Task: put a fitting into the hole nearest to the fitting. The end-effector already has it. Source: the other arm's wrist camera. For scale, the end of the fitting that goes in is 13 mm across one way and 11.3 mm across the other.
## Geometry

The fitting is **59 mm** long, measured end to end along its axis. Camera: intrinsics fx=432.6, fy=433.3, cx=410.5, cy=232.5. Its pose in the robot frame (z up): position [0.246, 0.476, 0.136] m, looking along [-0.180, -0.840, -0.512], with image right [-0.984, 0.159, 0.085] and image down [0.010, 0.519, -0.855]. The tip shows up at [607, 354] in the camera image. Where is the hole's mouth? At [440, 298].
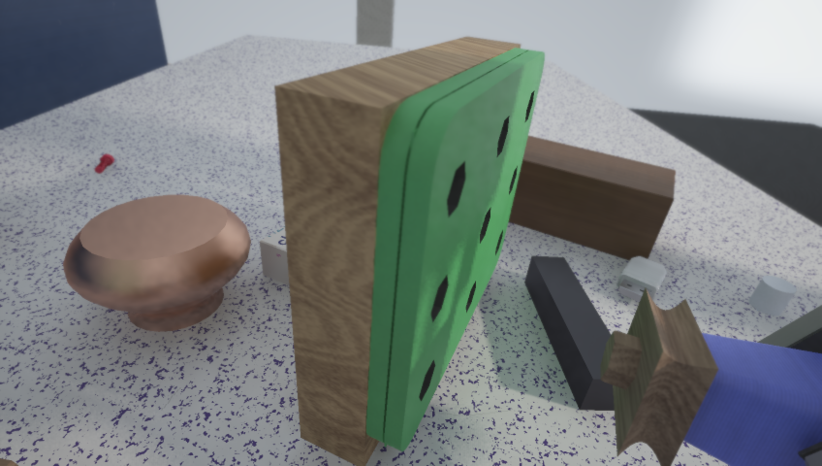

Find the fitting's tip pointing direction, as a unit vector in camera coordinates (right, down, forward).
[-0.91, -0.27, 0.31]
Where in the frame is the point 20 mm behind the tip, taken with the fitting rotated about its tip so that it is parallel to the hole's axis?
[696, 385]
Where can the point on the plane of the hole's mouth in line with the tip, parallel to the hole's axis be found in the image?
[442, 298]
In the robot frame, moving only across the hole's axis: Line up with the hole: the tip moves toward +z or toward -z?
+z
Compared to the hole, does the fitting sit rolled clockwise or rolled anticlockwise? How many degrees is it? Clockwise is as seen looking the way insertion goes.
12° clockwise
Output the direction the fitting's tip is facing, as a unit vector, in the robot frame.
[0.84, -0.55, 0.00]
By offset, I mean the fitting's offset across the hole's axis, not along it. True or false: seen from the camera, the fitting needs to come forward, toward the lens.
True
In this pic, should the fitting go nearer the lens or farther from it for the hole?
Nearer
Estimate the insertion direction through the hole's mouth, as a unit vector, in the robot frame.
[0.84, -0.55, 0.00]
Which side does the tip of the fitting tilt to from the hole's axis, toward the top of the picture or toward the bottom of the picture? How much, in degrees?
0°
